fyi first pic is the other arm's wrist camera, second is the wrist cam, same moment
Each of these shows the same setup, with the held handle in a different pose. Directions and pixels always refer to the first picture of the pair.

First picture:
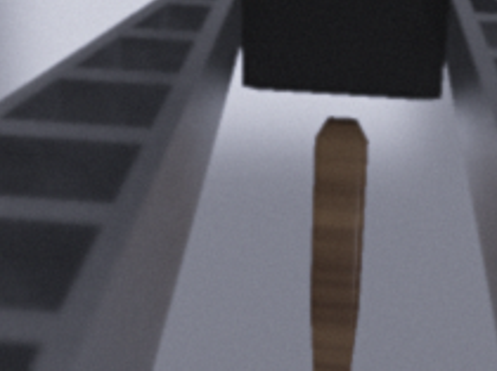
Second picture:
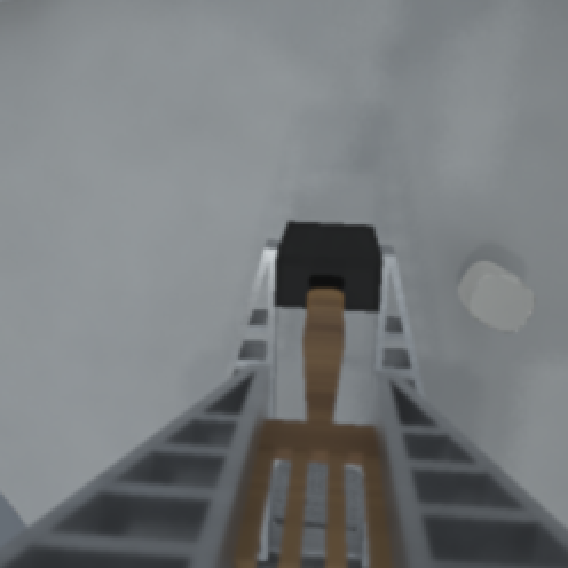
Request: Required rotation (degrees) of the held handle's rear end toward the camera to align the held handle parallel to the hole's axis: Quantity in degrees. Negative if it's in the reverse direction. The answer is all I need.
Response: 0
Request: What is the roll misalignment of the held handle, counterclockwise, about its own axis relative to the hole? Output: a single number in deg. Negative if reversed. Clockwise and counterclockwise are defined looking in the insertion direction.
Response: 0
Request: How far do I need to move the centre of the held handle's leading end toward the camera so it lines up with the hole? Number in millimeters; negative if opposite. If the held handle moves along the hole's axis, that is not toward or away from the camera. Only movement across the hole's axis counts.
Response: 0
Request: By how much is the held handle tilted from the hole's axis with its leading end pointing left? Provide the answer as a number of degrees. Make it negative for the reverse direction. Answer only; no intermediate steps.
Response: 0
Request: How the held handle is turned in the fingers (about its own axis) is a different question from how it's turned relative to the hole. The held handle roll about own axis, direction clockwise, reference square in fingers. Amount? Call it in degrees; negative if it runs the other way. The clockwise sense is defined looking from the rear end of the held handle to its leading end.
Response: 0
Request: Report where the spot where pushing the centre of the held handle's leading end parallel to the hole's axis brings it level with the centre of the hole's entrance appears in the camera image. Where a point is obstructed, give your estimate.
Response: [344, 70]
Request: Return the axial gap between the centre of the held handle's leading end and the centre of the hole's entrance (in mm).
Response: 10 mm

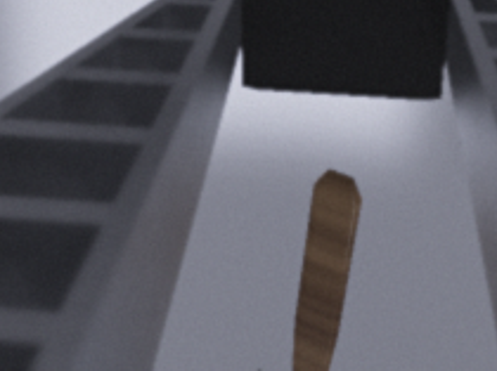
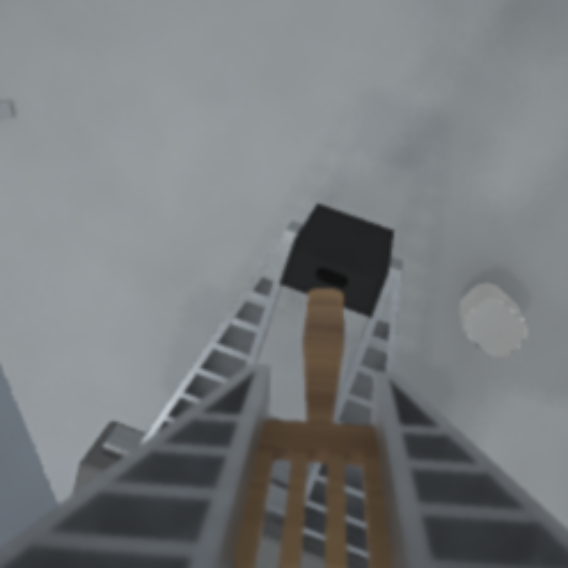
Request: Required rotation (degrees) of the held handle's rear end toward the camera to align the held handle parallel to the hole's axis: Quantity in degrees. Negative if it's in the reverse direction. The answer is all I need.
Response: 5
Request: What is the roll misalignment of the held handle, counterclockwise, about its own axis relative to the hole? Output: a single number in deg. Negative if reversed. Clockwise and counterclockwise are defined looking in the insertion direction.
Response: 16
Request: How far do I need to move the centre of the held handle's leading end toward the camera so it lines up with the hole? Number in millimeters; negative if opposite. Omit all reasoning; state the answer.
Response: 4
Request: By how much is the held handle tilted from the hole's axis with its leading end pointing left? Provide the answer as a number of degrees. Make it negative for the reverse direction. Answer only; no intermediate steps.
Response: -5
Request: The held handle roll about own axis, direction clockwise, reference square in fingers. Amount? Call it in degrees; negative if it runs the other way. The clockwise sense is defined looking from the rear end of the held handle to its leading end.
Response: 0
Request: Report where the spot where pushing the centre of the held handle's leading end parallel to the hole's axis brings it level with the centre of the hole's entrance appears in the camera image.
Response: [345, 55]
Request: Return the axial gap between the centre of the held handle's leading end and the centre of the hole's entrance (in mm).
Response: 26 mm
